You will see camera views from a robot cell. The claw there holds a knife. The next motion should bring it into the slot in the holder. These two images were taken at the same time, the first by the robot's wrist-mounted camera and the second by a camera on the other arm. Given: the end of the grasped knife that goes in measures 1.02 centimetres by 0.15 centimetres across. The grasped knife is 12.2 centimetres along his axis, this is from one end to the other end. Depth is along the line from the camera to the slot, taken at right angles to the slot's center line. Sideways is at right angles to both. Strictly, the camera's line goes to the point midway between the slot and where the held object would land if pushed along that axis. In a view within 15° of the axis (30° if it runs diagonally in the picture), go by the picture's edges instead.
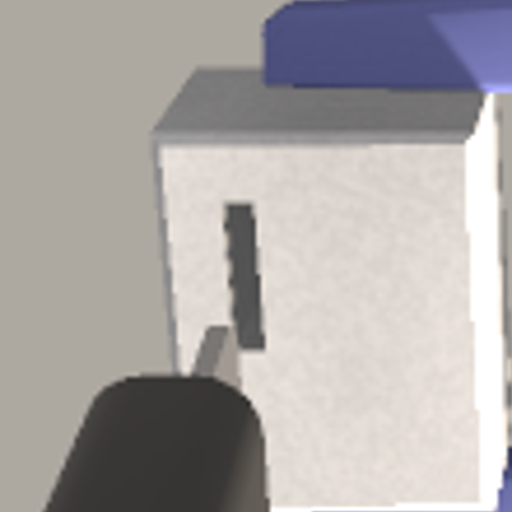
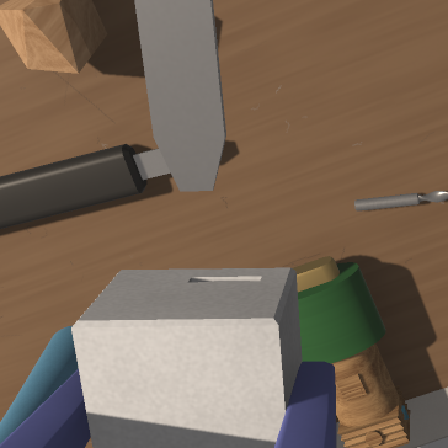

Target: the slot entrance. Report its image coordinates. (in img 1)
(243, 277)
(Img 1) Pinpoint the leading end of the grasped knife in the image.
(234, 367)
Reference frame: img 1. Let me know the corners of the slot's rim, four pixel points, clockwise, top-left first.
(220, 202), (253, 202), (265, 351), (233, 351)
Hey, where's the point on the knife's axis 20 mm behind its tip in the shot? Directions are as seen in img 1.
(207, 452)
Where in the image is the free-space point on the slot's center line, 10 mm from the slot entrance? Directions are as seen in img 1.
(224, 314)
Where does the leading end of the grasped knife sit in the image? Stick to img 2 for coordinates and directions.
(196, 190)
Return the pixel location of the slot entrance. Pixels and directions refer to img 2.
(225, 279)
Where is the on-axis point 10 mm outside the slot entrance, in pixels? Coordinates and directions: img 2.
(218, 216)
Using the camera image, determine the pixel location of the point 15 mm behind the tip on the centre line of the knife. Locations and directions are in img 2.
(184, 86)
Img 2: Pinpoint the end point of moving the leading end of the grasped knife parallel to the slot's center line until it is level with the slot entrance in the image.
(206, 281)
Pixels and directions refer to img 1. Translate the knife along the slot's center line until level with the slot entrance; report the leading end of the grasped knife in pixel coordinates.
(260, 313)
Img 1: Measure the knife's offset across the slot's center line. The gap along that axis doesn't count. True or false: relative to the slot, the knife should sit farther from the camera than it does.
False
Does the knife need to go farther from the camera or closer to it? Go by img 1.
Closer to the camera, by 1.8 mm.
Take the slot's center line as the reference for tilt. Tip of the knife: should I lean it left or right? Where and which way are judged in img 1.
Right.
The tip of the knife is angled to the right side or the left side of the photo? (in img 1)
It is angled to the left side.
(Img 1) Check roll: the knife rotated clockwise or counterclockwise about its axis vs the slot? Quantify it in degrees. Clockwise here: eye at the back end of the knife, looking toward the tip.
1 deg clockwise
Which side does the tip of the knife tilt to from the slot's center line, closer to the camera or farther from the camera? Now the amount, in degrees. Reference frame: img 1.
1 deg farther
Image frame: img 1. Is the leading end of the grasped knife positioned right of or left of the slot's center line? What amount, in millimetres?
2.2 mm right
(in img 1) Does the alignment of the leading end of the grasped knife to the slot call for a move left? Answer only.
yes
